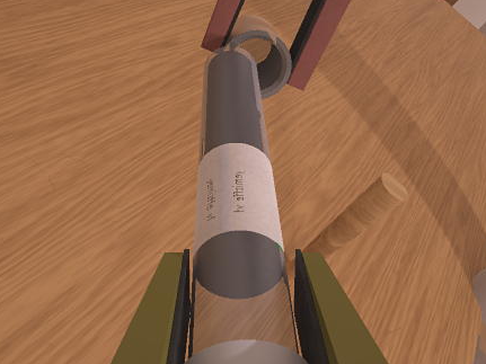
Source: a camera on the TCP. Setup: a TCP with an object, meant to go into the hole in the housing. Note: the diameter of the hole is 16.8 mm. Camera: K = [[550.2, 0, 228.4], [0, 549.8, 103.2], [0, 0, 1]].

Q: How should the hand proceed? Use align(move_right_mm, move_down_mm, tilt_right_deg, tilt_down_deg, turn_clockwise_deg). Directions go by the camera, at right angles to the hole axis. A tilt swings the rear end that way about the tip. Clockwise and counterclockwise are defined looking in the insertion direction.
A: align(8.2, -0.1, -1, -15, 0)

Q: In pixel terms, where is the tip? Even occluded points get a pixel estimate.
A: (230,69)

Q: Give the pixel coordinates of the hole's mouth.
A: (256,65)

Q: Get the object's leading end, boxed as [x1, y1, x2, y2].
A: [206, 47, 253, 90]

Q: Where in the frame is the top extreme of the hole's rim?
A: (256,38)

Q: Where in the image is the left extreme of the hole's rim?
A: (229,65)

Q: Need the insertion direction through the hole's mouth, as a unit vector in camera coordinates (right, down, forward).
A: [0.00, -0.24, 0.97]

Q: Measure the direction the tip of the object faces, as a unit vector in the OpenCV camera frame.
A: [-0.02, -0.48, 0.88]

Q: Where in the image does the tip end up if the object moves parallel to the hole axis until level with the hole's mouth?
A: (230,65)
